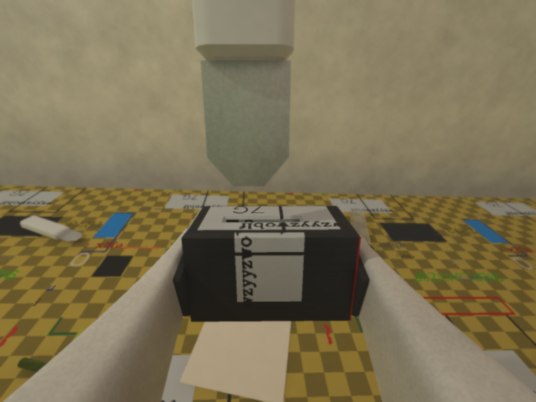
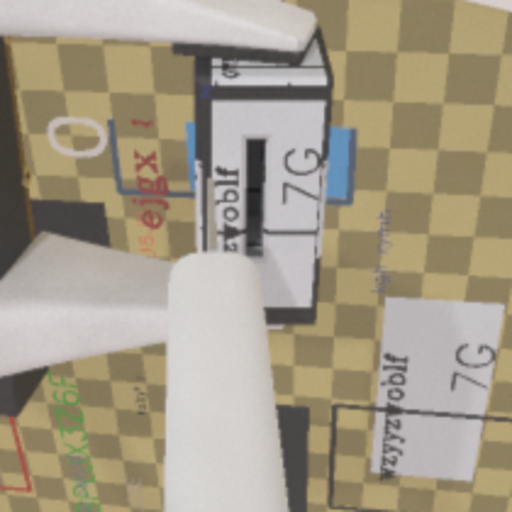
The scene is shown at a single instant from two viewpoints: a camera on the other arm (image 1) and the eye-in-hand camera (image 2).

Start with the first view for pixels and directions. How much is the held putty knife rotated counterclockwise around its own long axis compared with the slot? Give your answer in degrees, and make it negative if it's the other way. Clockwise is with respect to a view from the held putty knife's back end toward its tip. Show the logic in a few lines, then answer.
Across its tip, its midline runs from (233, 185) to (264, 185)
Matched to the slot, that would run from (233, 185) to (264, 185)
So it's rolled about 0°
=> 0
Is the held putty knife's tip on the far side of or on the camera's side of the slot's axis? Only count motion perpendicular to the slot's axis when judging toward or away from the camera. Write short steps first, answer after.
The first view: tip at (248, 185), slot at (262, 219)
The second view: tip at (209, 217), slot at (255, 202)
Let g be the gap along the axis, d the offset away from the first view's camera, and s the offset to the right in the first view
s ≈ -4.1 mm
In the first view it looks 9.3 mm out along the axis: 0.92 g + 0.39 d + 0.01 s = 9.3
In the second view it looks -8.2 mm across the axis (right is positive): 1.0 d - 0.05 s = -8.2
Solving: g = 13.7 mm, d = -8.4 mm
=> Camera's side
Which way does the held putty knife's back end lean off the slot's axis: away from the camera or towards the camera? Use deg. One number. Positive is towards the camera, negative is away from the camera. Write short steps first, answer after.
Tip at (248, 185)
30 mm back along its center line: (246, 67)
If it were straight, that would be at (245, 67)
The difference has a component of 0.6 px away from the camera
At about 0.68 px/mm, that's 0.6 / 0.68 = 0.9 mm
Its back end leans asin(0.9 / 30) = 2° that way, so its tip points towards the camera
=> -2
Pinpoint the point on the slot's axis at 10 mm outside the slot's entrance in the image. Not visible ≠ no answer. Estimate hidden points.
(262, 189)
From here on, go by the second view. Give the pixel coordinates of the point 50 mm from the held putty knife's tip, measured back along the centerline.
(218, 386)
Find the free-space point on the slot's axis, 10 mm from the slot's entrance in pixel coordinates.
(256, 227)
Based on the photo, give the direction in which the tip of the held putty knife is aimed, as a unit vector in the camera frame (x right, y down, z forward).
[-0.04, -0.64, 0.77]
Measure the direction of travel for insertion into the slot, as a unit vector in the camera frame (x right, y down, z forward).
[-0.01, -0.64, 0.77]
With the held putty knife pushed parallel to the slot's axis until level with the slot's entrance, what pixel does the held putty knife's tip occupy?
(210, 184)
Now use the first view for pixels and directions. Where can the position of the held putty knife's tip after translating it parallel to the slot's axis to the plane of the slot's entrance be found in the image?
(249, 230)
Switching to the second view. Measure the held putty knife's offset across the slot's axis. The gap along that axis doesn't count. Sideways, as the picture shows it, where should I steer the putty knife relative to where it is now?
Further right
